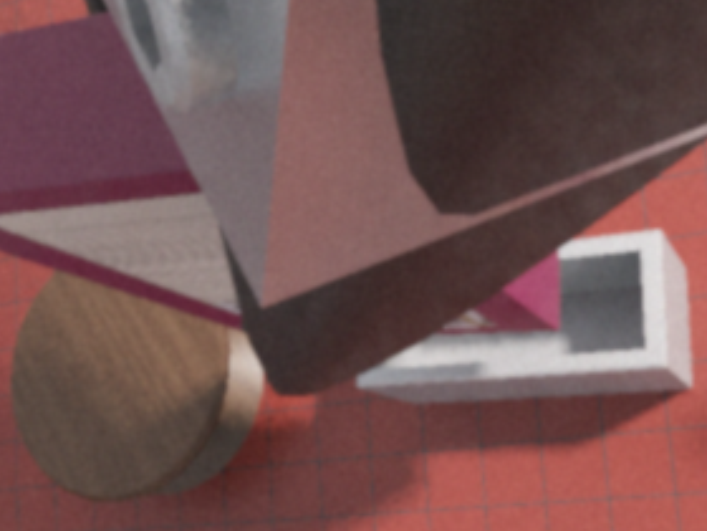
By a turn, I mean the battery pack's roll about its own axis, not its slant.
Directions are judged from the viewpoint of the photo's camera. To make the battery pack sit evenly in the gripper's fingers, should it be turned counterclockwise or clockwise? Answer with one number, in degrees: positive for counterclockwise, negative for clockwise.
31
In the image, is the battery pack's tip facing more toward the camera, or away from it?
Away
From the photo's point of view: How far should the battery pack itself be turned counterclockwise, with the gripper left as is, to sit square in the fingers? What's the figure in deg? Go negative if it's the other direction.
31
